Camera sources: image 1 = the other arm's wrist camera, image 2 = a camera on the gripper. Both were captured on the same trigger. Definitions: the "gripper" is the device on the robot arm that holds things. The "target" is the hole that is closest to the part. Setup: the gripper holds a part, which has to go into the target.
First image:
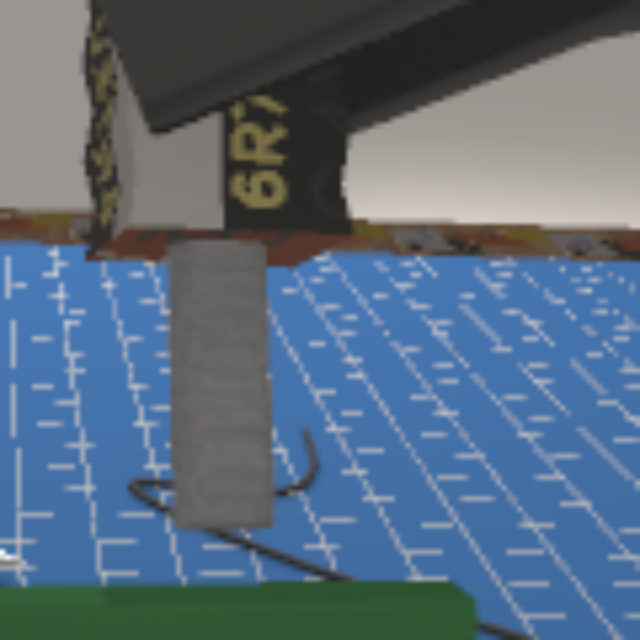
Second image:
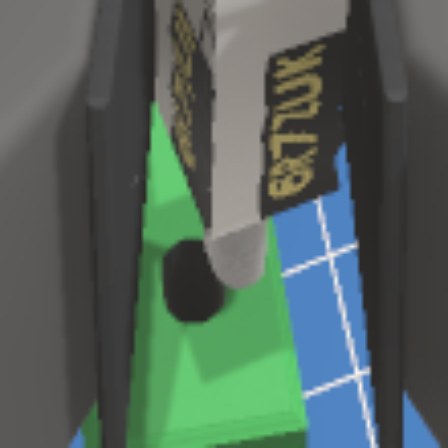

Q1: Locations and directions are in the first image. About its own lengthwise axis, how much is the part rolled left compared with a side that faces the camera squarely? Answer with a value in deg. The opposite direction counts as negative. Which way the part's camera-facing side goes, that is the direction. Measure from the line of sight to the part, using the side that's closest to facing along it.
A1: -19.2
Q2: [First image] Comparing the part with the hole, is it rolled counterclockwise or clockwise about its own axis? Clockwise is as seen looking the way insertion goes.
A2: Counterclockwise
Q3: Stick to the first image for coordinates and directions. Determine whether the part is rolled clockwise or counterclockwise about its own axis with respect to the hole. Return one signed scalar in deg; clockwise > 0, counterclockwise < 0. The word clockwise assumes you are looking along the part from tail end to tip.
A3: -13.6
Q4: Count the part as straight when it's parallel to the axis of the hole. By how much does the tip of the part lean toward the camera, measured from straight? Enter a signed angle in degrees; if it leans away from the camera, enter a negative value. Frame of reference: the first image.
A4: 2.0°
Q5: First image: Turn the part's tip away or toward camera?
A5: away
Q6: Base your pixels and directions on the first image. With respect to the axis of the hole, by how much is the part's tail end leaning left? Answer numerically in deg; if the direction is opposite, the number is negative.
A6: +0.2
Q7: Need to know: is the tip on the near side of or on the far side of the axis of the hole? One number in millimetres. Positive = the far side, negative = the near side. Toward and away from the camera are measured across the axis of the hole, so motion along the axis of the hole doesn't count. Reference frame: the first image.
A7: +3.1
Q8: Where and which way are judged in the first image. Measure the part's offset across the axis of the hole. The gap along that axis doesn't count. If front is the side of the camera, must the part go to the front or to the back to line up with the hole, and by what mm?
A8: To the front, 3.1 mm.
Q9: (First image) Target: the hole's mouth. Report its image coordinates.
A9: [230, 583]
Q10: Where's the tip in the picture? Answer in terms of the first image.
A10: [224, 527]
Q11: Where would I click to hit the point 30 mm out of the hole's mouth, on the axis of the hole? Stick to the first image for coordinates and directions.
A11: [215, 18]
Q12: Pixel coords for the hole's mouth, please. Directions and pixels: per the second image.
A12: [193, 280]
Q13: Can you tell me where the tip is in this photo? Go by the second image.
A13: [234, 253]
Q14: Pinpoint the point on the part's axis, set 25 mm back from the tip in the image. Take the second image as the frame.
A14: [242, 38]
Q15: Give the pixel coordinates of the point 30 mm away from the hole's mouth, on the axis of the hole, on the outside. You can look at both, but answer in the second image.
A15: [179, 25]
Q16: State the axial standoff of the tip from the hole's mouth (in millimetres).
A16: 2.9 mm
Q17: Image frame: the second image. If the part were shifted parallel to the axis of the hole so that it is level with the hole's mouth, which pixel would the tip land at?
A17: [234, 274]
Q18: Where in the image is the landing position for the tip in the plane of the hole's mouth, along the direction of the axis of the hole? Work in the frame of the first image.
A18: [225, 583]
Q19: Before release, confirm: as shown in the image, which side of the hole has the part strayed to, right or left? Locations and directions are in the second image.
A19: Right
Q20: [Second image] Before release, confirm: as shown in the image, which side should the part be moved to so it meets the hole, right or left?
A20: Left
